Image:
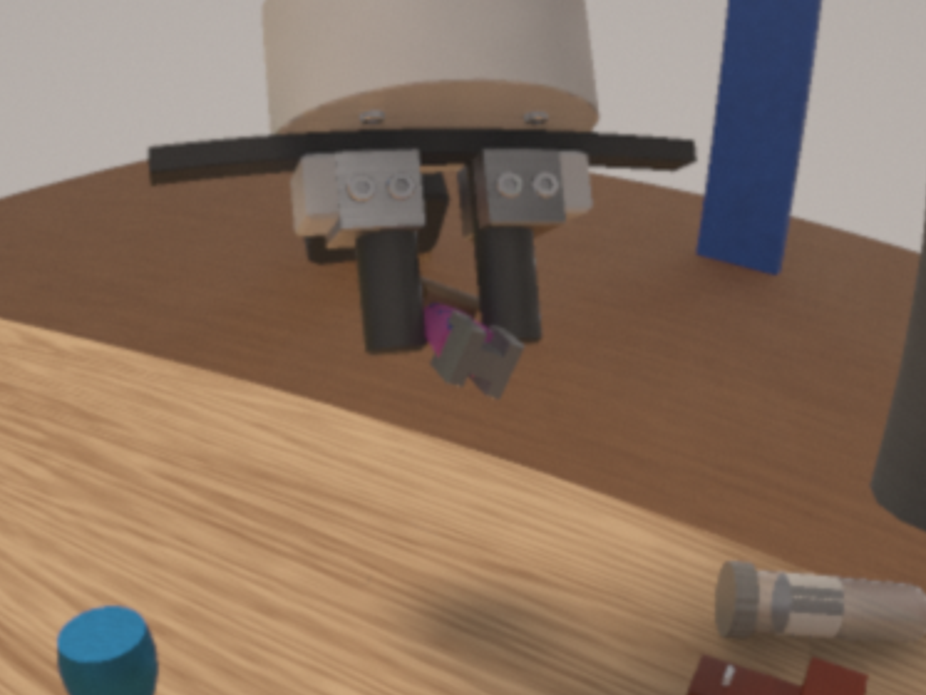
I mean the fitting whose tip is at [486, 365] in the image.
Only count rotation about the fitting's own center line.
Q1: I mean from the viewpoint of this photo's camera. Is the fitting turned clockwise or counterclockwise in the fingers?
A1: clockwise
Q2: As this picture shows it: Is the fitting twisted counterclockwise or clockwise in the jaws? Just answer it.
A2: clockwise
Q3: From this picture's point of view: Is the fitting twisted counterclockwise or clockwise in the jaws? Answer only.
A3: clockwise
